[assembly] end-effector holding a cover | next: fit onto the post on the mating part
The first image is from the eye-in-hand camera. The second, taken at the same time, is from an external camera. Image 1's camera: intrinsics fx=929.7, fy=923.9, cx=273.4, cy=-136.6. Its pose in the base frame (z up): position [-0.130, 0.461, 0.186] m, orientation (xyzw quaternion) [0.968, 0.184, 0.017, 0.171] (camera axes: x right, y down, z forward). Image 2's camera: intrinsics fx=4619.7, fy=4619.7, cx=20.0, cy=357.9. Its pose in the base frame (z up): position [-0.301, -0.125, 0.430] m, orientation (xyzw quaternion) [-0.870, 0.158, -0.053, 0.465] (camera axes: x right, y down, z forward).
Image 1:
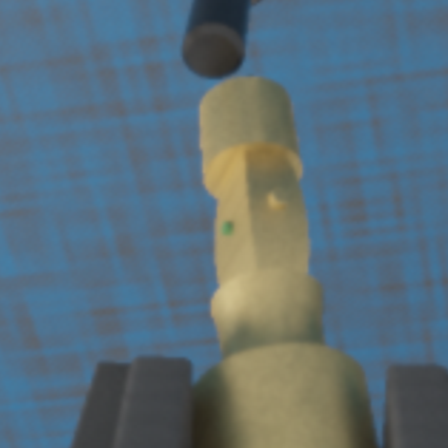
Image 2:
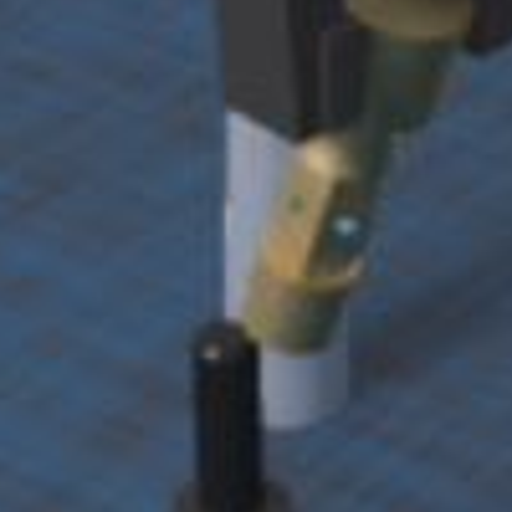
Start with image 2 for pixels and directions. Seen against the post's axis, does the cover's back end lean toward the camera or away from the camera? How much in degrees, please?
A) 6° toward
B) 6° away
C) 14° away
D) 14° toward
A
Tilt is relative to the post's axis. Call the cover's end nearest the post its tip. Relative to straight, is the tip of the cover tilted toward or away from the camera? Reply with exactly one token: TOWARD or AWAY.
AWAY
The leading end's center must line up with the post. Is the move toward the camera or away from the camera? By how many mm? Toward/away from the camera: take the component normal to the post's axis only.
1.9 mm away
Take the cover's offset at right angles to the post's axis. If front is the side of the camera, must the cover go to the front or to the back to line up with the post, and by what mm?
To the back, 1.9 mm.
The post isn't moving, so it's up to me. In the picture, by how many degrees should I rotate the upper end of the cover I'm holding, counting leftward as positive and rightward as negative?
16°
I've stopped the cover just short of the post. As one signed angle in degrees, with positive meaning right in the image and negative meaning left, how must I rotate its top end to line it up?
-16°
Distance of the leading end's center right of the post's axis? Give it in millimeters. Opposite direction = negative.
8.6
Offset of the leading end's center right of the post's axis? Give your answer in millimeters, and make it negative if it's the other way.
8.6
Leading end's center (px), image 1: [245, 106]
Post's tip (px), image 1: [212, 55]
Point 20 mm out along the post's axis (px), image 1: [198, 134]
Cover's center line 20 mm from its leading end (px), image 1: [258, 219]
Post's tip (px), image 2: [225, 334]
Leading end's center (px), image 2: [285, 323]
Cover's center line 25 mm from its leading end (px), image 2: [332, 187]
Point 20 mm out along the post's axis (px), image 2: [221, 216]
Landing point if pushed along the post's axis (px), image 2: [286, 340]
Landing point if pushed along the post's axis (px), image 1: [246, 95]
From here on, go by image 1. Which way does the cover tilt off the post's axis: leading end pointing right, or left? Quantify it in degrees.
10° left
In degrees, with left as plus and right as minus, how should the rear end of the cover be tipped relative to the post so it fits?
+10°
